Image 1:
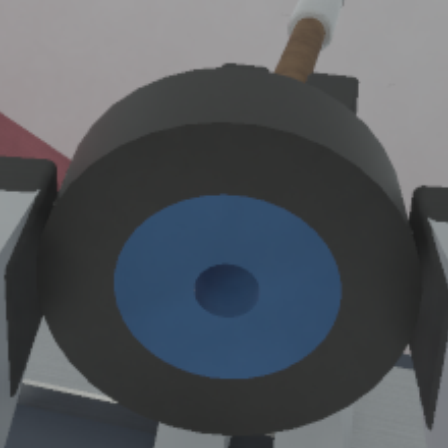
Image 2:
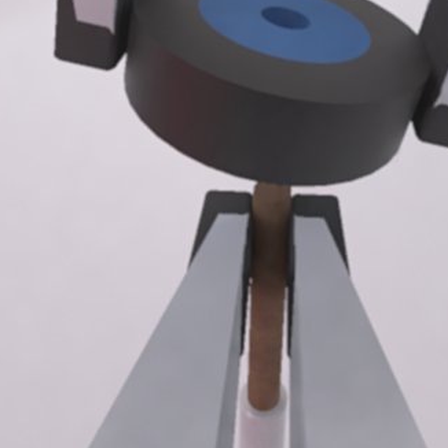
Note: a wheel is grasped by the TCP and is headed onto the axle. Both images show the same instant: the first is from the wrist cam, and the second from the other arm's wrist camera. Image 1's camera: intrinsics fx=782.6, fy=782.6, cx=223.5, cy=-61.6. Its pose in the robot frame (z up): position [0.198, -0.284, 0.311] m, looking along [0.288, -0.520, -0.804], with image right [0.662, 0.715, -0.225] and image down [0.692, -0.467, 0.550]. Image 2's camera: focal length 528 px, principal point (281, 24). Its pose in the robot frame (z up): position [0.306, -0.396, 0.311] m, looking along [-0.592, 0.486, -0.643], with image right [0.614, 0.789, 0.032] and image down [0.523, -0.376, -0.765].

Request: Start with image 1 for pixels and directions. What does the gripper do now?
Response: Tilt the wheel's rear end 12 degrees left and 3 degrees to the near side, pivoting on its leading end. Shift the wheel 1 mm right and 3 mm to the near side. Then slide it straight on.
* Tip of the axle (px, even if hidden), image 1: (269, 133)
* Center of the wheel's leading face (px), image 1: (231, 216)
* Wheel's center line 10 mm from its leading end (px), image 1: (228, 266)
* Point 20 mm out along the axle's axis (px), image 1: (245, 195)
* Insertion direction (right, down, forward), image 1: [0.23, -0.20, 0.95]
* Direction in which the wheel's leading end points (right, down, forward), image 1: [0.05, -0.31, 0.95]
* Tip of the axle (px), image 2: (272, 189)
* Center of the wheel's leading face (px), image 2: (267, 91)
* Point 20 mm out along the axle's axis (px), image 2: (276, 93)
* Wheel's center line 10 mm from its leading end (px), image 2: (280, 40)
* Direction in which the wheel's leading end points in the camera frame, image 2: [-0.22, 0.89, 0.40]
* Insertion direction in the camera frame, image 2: [-0.04, 0.95, 0.31]
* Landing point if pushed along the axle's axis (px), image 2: (263, 197)
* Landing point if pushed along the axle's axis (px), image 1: (259, 146)
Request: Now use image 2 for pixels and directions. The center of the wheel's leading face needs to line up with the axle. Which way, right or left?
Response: Right
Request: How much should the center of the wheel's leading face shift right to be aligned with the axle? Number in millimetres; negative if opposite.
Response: 2
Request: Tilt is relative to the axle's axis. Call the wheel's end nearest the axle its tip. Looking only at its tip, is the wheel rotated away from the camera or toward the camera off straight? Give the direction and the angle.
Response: Away from the camera, 6°
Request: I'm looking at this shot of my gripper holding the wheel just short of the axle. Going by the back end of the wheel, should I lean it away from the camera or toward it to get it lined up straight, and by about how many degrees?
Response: Away from the camera, 6°
